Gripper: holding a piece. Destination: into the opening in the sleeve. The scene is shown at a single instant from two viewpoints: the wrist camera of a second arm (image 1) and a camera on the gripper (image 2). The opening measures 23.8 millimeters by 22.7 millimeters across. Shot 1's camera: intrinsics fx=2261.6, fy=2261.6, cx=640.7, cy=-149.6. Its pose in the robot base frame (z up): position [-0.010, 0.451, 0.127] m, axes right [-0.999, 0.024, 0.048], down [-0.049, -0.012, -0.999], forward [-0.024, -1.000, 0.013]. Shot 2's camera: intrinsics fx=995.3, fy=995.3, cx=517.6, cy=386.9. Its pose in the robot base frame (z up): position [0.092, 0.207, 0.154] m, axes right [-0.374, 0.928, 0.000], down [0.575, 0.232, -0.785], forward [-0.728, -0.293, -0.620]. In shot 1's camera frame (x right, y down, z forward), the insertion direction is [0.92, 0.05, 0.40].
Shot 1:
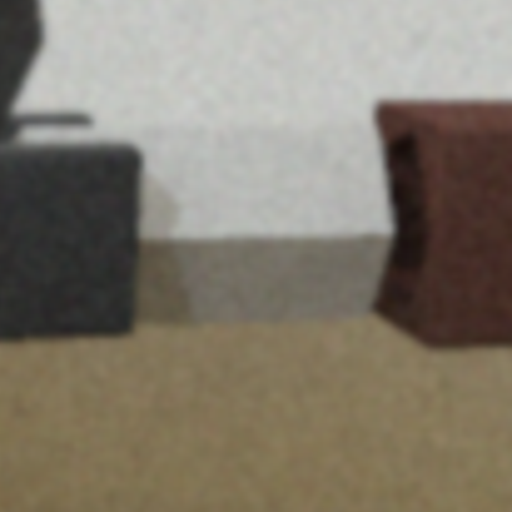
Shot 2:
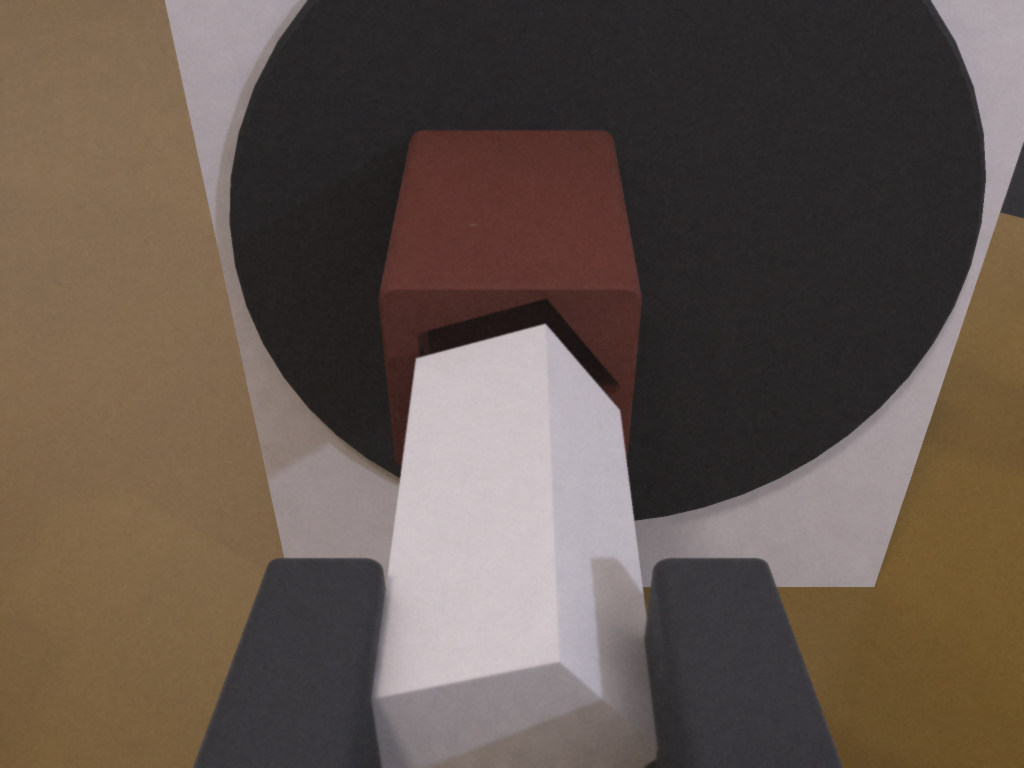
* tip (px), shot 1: [363, 218]
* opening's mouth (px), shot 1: [400, 220]
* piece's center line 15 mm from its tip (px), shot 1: [241, 219]
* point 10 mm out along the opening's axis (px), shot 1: [320, 221]
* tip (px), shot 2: [509, 410]
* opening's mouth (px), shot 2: [510, 386]
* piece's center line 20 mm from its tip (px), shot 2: [508, 546]
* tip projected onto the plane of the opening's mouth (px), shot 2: [509, 384]
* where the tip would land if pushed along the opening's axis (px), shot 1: [400, 217]
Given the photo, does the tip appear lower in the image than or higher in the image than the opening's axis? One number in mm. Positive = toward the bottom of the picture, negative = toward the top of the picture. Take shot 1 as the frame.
0
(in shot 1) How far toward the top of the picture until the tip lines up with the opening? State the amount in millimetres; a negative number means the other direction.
0
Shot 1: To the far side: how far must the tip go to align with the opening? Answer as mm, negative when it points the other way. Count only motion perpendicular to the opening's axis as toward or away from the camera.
0
